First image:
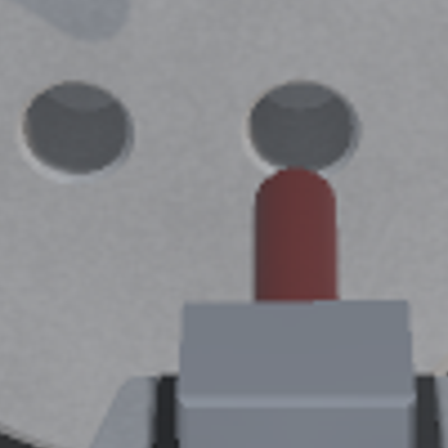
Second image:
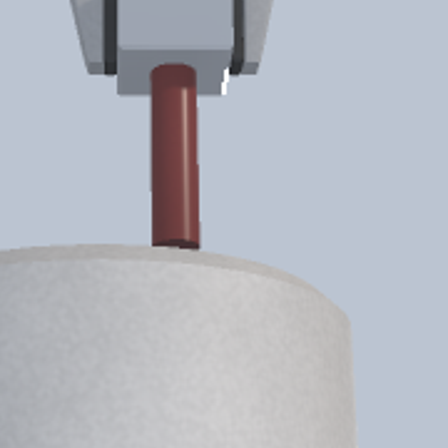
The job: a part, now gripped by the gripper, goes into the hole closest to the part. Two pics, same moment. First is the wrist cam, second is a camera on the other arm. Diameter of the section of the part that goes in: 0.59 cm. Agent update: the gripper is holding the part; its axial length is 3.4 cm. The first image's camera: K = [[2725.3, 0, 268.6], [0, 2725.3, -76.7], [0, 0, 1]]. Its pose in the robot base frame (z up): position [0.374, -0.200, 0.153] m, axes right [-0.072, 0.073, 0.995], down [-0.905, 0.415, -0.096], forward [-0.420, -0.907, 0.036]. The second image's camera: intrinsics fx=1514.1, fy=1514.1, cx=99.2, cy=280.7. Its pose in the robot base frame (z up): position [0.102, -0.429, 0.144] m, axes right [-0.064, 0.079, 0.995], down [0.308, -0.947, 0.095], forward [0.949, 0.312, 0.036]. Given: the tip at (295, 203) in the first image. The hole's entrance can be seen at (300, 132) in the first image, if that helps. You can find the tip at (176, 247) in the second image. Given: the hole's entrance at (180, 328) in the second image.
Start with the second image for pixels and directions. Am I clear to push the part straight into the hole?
Yes. It's lined up and straight, so guide it straight in.

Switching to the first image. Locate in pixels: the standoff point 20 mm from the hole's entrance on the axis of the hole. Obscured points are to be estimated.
(301, 276)

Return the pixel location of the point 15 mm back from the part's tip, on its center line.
(295, 320)

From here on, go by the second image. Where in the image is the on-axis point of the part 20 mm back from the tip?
(173, 95)

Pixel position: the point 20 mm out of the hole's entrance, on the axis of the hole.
(178, 171)

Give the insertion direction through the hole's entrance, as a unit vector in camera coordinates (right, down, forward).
[0.00, 0.95, -0.31]

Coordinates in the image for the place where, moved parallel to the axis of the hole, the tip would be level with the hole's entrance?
(177, 327)

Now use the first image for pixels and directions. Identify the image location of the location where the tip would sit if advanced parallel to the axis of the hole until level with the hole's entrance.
(294, 134)

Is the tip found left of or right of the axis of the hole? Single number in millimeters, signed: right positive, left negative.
-0.4

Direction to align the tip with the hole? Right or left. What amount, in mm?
0.4 mm right
